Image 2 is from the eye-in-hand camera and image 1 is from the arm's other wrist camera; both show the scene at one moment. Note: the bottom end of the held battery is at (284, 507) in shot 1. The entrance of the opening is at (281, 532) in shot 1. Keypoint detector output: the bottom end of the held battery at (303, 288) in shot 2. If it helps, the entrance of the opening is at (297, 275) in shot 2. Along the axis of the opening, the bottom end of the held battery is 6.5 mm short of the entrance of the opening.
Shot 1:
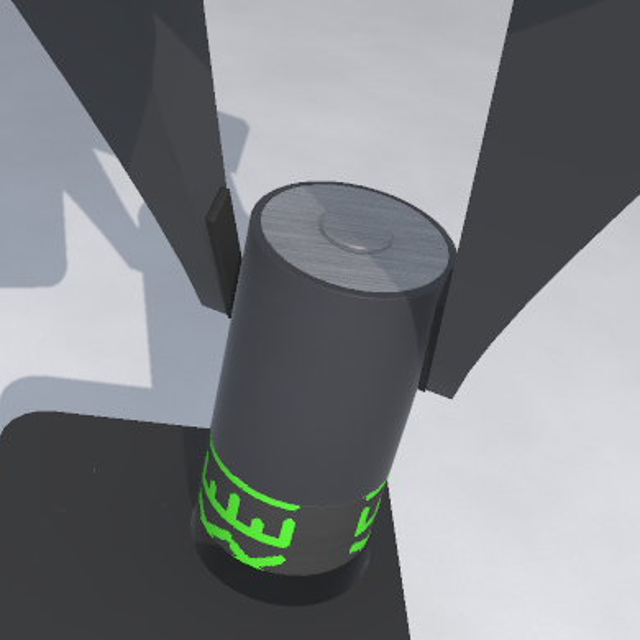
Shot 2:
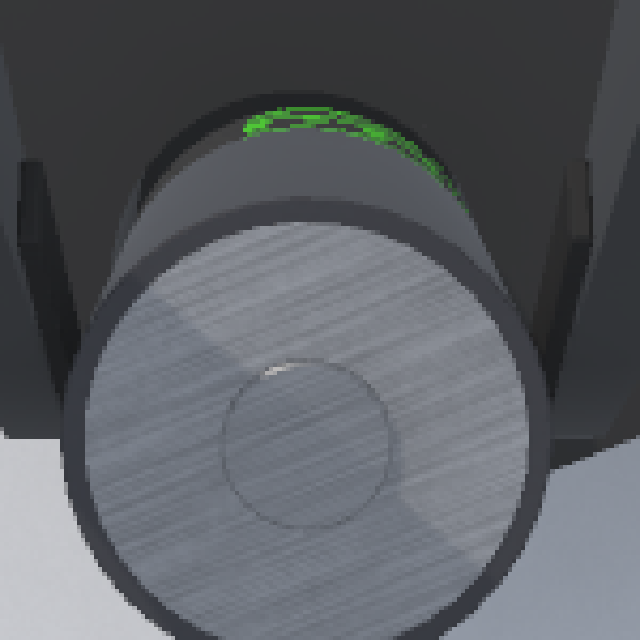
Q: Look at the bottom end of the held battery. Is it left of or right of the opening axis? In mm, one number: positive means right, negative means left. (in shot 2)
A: 0.6
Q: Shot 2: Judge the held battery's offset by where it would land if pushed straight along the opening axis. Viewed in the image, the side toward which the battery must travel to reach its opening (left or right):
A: Left
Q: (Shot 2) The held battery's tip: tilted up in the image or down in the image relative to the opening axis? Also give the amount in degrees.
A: 0 degrees
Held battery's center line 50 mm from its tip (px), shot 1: (340, 291)
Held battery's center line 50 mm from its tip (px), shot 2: (305, 407)
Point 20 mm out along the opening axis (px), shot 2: (296, 314)
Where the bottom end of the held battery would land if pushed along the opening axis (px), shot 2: (303, 276)
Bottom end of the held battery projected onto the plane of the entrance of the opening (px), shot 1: (278, 531)
